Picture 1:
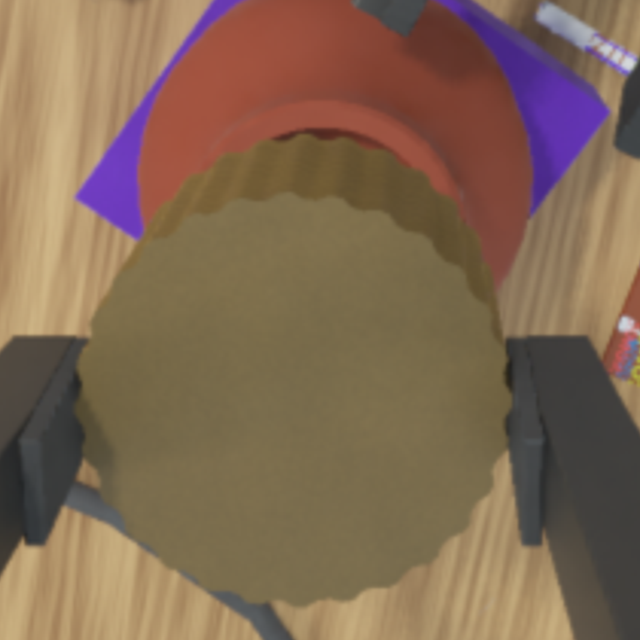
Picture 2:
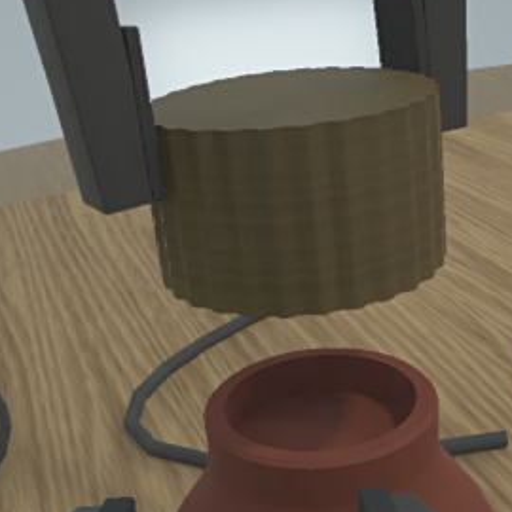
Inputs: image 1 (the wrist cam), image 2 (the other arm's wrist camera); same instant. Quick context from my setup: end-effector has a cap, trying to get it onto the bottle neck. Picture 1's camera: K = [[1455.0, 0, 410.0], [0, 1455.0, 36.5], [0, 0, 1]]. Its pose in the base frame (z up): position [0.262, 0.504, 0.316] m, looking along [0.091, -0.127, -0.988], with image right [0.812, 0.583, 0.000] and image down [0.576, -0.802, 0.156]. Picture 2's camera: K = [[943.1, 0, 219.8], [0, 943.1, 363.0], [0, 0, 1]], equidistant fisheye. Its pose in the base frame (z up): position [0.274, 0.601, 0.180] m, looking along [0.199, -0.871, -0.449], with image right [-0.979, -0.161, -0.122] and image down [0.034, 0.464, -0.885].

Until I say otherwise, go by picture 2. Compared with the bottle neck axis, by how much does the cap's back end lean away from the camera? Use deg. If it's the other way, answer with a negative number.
0
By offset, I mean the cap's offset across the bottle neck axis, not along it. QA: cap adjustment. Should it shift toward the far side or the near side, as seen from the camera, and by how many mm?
Near side, 1.7 mm
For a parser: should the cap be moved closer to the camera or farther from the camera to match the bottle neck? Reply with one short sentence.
It should be moved closer to the camera.
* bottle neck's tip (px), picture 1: [323, 242]
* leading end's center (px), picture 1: [310, 316]
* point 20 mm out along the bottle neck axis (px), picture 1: [315, 282]
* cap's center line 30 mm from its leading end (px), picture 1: [294, 401]
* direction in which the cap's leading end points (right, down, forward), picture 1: [0.00, -0.16, 0.99]
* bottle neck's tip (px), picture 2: [320, 398]
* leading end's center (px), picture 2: [303, 258]
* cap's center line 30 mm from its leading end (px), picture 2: [287, 100]
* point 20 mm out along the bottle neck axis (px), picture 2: [312, 306]
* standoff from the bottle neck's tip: 29.3 mm
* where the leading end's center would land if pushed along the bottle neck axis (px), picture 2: [315, 394]
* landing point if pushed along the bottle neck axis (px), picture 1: [323, 254]
